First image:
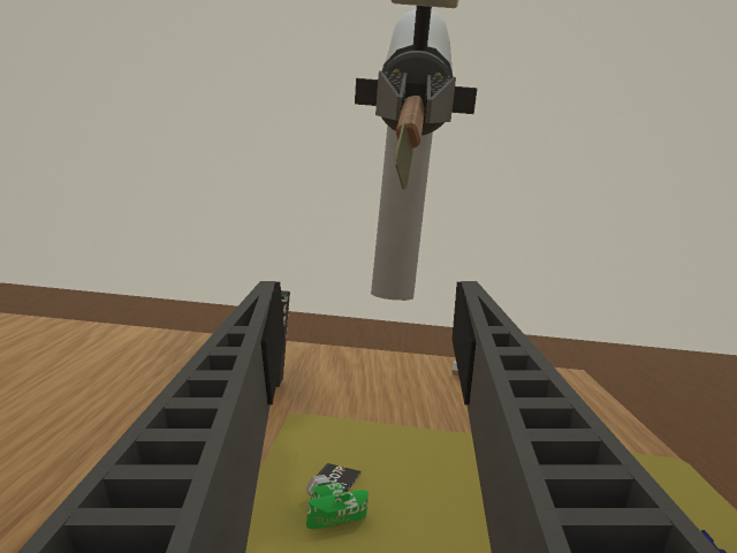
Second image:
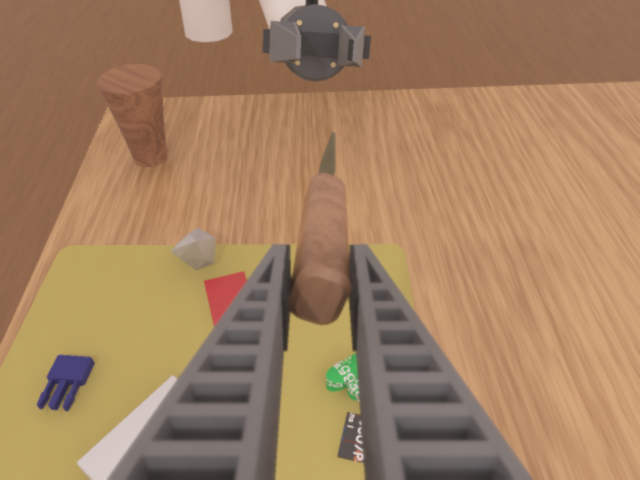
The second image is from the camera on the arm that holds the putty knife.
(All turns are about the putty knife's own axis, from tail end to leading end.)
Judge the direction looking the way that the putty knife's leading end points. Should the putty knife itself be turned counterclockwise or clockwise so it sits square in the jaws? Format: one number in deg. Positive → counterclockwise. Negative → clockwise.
21
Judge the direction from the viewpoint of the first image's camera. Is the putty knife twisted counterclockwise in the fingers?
yes
